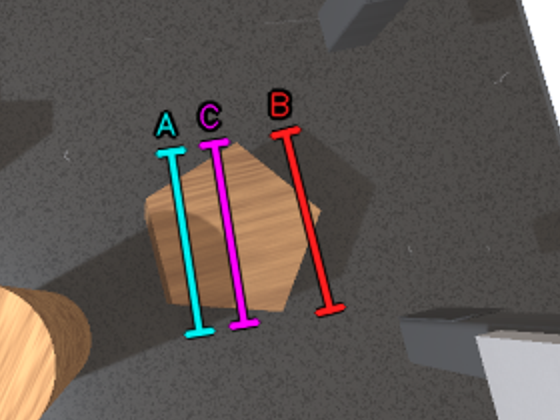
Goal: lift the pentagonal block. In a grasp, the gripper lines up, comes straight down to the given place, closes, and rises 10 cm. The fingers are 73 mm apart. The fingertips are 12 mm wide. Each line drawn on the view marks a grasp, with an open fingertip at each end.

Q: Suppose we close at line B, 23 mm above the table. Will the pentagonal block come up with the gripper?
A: No
